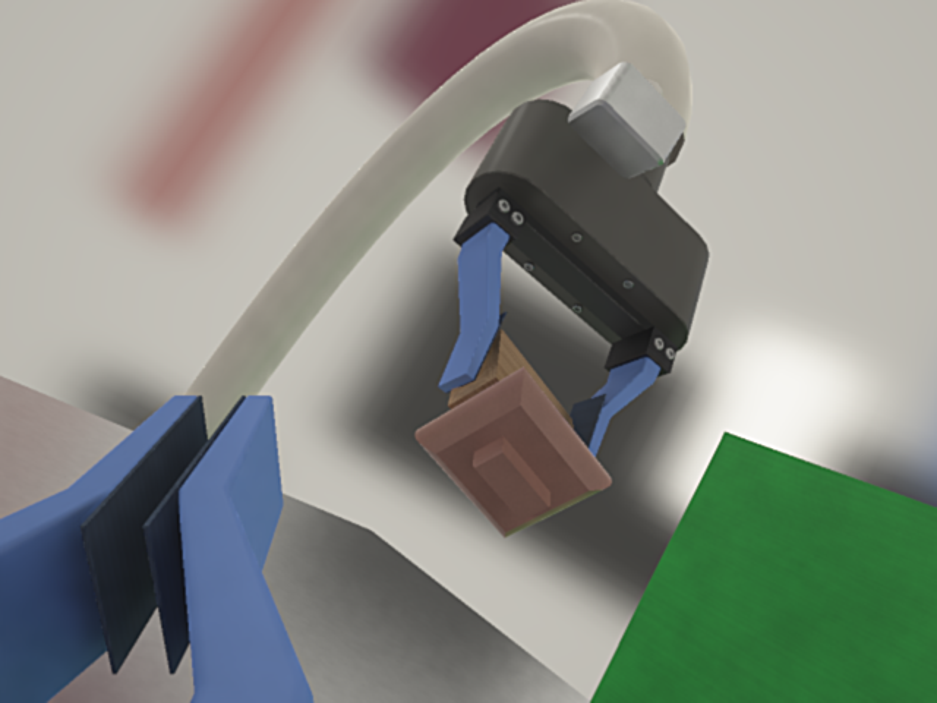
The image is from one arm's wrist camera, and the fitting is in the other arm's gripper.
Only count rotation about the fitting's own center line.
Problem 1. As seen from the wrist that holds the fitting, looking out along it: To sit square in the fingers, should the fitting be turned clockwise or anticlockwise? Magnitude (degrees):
clockwise, 11°
